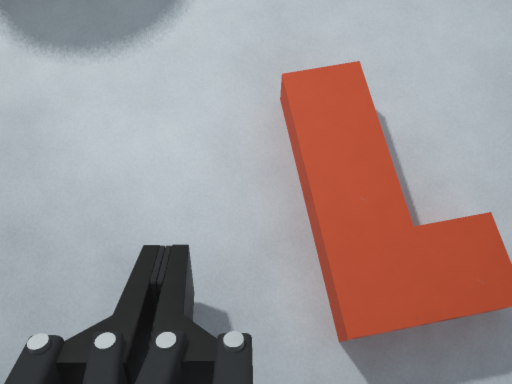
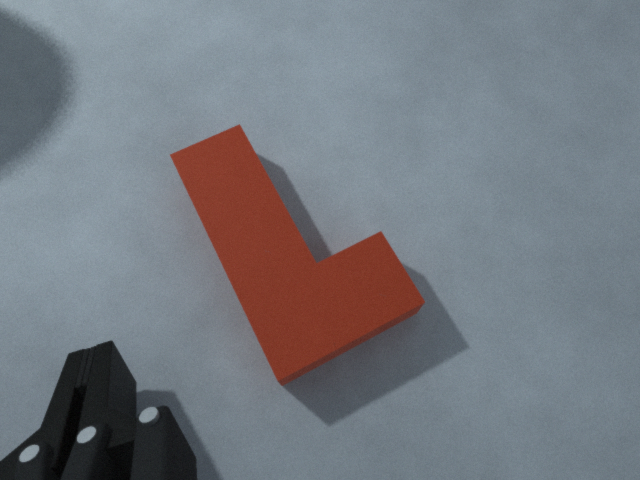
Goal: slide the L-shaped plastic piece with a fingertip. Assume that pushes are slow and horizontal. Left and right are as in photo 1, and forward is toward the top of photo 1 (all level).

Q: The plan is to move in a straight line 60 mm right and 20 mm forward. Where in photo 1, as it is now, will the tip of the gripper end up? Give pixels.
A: [359, 209]

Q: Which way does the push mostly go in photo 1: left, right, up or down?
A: right

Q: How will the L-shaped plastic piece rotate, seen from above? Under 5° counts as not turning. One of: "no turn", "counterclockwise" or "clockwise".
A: no turn
